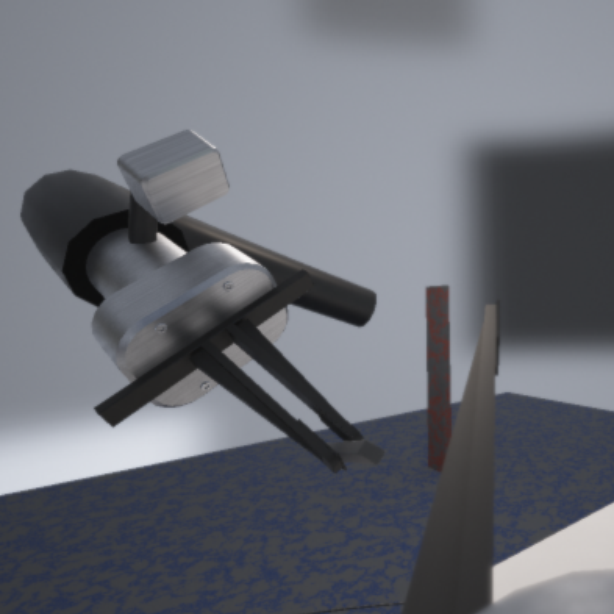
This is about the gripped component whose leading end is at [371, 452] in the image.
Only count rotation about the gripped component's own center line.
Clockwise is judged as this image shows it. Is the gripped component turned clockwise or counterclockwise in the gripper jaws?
Counterclockwise
